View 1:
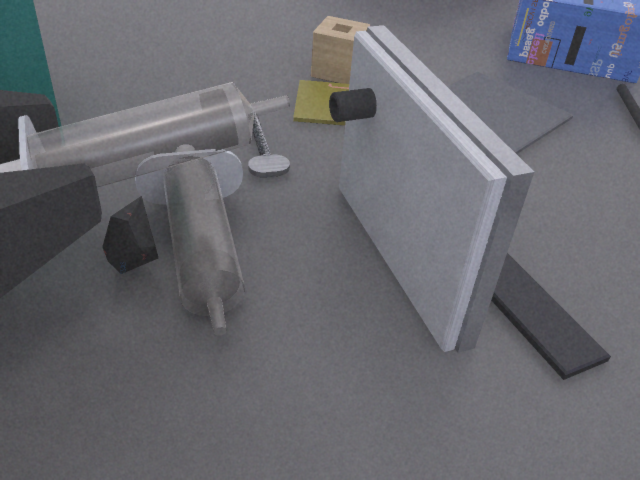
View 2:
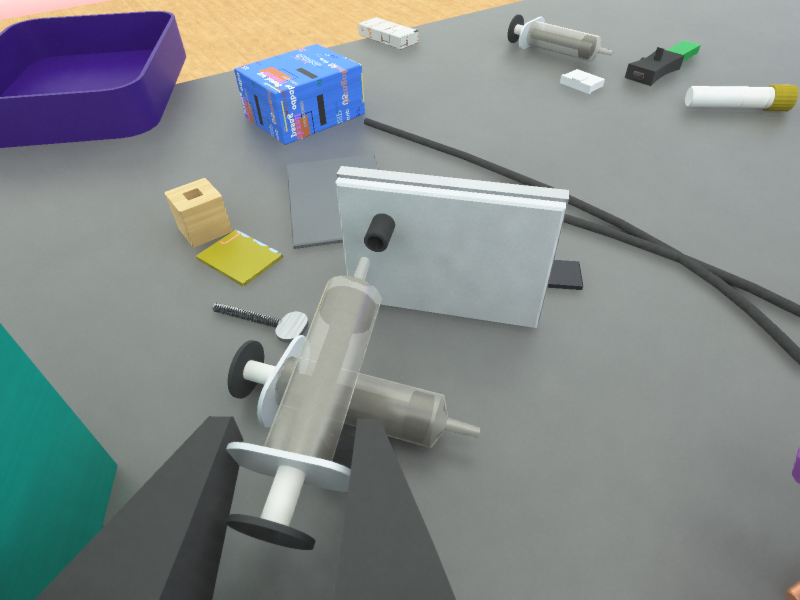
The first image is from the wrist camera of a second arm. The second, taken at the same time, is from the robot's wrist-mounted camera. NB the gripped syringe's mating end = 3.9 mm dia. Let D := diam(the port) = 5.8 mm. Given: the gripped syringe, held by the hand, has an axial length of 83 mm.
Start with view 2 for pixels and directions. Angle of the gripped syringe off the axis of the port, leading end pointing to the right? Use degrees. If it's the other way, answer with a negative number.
-3
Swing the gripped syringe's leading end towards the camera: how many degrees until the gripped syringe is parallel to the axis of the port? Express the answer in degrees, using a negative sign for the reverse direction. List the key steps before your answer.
If it were straight, the gripped syringe would be seen about 44° from end-on
It's seen about 53° from end-on
Its rear end leans 53 - 44 = 9° further from the camera, so its leading end points nearer to the camera
So: -9
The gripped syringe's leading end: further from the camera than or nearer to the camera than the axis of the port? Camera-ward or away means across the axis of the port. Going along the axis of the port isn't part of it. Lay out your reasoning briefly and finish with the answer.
View 2: leading end at (365, 260), port at (375, 243)
View 1: leading end at (288, 101), port at (333, 107)
Let g be the gap along the axis, d the offset away from view 2's camera, and s the offset to the right in view 2
s ≈ -0.9 mm
In view 2 it looks 6.1 mm out along the axis: 0.67 g + 0.74 d = 6.1
In view 1 it looks 12.1 mm out along the axis: 0.94 g + 0.28 d - 0.21 s = 12.1
Solving: g = 14.0 mm, d = -4.4 mm
So: nearer
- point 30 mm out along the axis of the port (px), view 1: (230, 120)
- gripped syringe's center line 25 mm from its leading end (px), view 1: (198, 125)
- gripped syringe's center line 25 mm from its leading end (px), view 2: (342, 325)
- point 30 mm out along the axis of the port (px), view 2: (349, 305)
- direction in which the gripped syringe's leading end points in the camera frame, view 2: [0.22, -0.79, 0.56]
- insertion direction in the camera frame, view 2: [0.23, -0.69, 0.69]
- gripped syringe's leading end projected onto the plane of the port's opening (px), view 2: (376, 233)
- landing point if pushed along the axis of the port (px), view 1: (335, 95)
